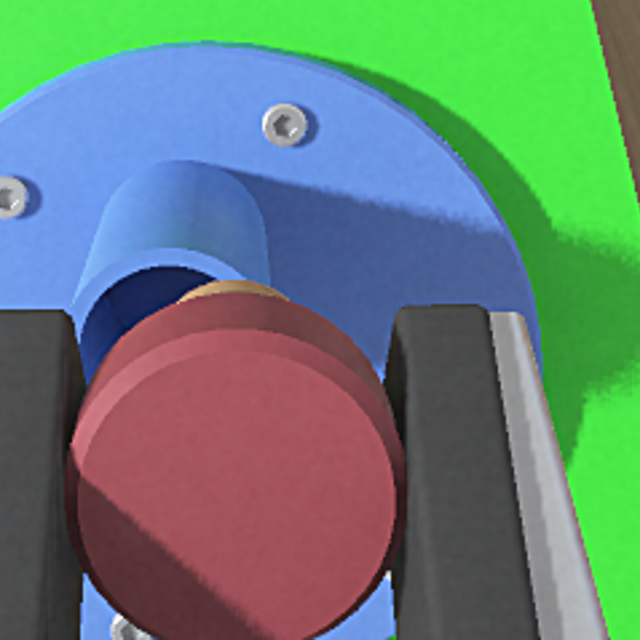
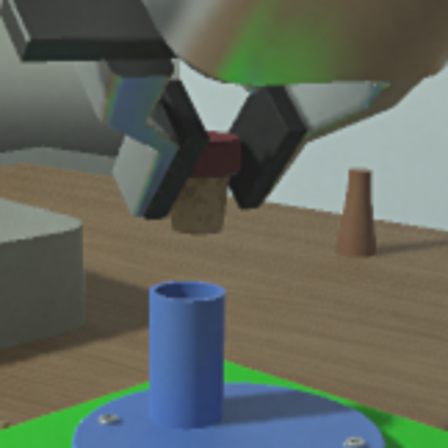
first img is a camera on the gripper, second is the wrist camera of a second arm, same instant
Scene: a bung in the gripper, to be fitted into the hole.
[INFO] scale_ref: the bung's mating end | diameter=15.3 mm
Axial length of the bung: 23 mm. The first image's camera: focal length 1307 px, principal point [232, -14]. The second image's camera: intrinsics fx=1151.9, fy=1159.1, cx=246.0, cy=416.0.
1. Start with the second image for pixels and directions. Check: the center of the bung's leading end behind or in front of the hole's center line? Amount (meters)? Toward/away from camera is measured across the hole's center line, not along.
behind, 0.0073 m
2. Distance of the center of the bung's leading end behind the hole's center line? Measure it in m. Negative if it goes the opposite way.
0.0073
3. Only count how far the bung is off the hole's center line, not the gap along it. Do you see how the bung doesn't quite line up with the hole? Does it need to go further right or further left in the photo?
It needs to go further left.
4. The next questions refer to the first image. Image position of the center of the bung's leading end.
[234, 358]
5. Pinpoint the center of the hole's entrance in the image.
[168, 352]
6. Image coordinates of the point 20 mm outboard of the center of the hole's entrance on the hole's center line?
[156, 454]
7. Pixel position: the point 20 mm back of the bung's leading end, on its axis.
[236, 479]
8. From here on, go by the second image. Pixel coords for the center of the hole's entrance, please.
[187, 290]
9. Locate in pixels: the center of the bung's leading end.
[197, 229]
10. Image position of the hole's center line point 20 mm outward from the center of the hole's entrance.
[187, 211]
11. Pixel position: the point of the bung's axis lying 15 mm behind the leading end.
[198, 168]
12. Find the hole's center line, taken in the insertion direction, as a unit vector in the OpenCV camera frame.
[-0.03, 0.93, 0.37]
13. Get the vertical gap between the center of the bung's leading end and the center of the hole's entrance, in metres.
0.0140 m
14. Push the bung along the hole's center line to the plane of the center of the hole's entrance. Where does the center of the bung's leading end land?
[196, 283]
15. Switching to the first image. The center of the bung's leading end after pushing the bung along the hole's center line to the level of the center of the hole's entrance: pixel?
[233, 297]
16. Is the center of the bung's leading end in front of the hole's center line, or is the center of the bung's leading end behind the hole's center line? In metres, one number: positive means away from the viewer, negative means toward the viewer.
-0.0054
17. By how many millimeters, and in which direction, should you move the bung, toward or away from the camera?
5.4 mm away from the camera
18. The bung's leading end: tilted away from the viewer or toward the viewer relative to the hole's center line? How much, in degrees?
0 degrees
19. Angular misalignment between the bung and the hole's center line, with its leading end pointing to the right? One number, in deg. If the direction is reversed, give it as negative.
0
